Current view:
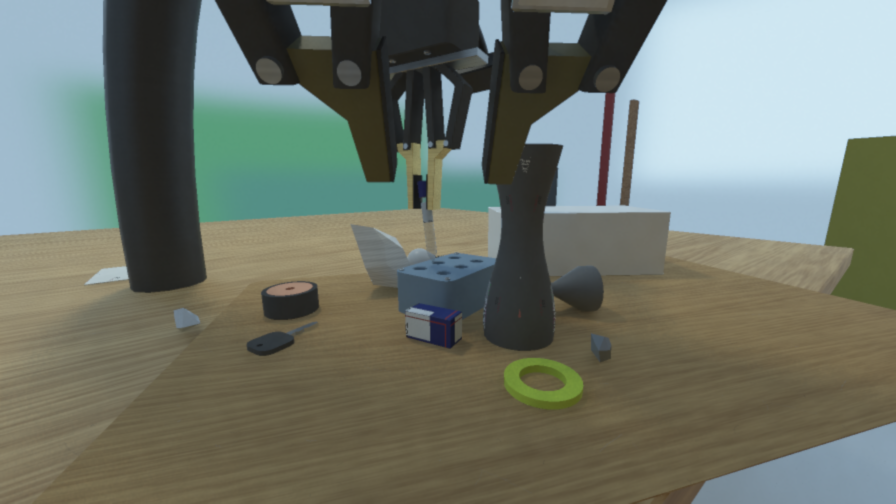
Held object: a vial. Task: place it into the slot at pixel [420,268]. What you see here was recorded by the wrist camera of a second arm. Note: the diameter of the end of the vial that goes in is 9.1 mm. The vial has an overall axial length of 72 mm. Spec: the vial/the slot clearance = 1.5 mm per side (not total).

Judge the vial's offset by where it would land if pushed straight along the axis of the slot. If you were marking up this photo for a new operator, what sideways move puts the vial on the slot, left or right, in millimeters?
Left, 11.4 mm
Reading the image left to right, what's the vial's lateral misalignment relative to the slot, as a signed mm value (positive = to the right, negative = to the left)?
+11.4 mm
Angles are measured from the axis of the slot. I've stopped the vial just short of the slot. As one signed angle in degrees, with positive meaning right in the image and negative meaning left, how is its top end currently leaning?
-6°
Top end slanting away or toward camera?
away
